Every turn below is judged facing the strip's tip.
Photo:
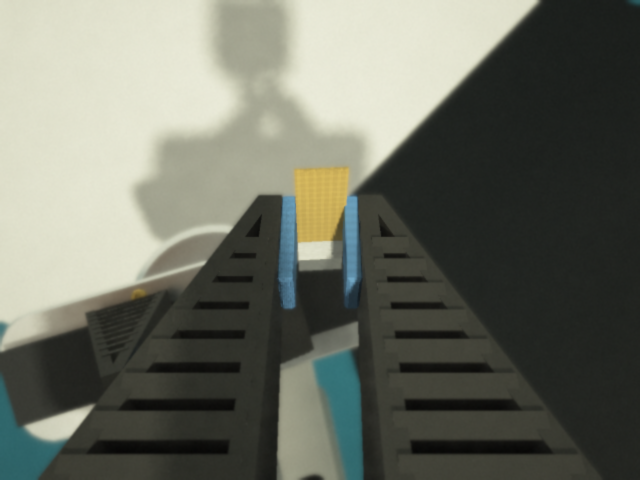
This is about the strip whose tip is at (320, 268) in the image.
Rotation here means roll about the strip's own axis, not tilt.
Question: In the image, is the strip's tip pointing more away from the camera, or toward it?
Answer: away
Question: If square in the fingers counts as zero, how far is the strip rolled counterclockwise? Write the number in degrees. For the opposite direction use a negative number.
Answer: -4
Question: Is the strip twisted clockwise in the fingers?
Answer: yes
